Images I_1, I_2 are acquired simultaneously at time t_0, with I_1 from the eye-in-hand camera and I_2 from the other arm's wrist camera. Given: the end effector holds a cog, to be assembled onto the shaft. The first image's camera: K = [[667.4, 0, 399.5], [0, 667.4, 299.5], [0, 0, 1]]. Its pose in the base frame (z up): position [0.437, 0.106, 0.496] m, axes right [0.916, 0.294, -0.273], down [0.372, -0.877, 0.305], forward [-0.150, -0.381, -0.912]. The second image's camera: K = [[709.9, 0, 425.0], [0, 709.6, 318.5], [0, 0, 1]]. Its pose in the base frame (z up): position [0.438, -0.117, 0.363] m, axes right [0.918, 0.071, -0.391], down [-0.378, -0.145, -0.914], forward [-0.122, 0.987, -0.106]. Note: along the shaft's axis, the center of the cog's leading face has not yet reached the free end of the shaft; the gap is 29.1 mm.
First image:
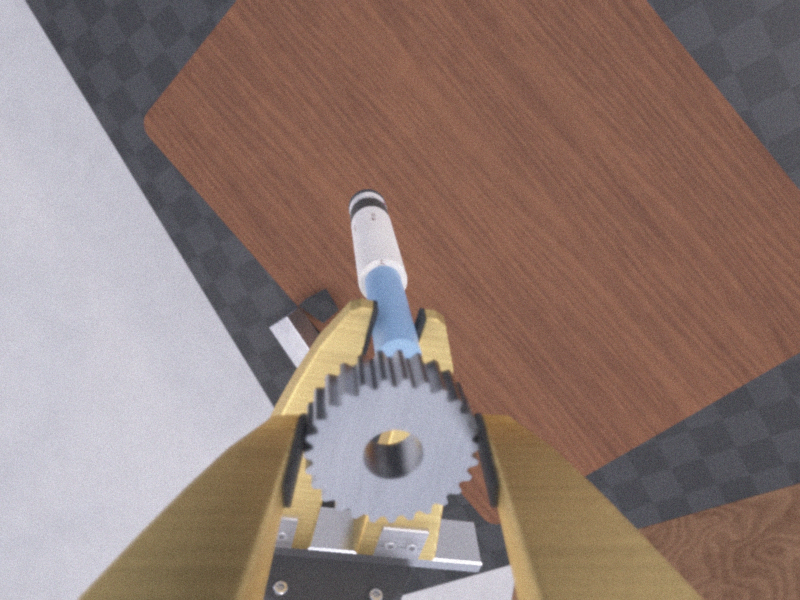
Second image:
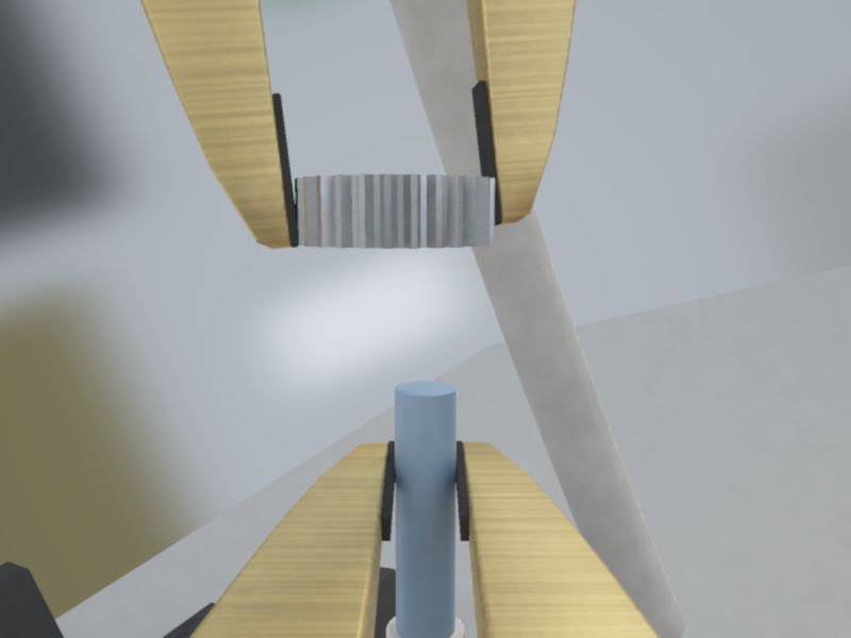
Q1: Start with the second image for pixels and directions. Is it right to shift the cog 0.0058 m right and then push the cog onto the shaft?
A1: Yes. It's already straight, so go ahead.
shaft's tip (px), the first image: (399, 359)
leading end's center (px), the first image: (388, 421)
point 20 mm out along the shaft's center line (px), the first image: (408, 400)
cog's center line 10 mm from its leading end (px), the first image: (392, 448)
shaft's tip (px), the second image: (425, 388)
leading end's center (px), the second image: (395, 244)
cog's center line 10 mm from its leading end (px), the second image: (395, 192)
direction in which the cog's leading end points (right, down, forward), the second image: [0.00, 0.99, 0.15]
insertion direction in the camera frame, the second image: [0.00, 0.99, 0.15]
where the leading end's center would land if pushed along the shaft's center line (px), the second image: (396, 389)
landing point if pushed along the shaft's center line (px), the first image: (378, 358)
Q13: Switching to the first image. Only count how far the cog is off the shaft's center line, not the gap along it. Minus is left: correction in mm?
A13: 5.6 mm
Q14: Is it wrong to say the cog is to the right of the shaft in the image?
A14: Yes
